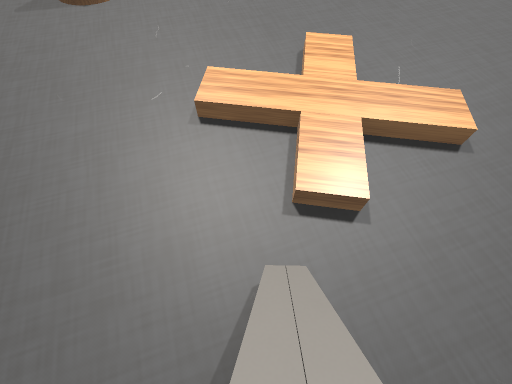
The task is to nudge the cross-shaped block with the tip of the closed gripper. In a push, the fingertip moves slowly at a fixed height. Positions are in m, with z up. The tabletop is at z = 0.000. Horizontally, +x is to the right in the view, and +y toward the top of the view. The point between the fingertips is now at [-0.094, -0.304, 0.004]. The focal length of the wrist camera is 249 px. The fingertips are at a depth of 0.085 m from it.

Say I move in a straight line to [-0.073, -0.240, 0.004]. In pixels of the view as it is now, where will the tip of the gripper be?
[320, 135]

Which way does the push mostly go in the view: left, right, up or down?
up

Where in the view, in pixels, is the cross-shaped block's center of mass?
[327, 103]

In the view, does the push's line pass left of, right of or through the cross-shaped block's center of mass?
Through it

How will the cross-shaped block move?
It slides along with almost no turn.
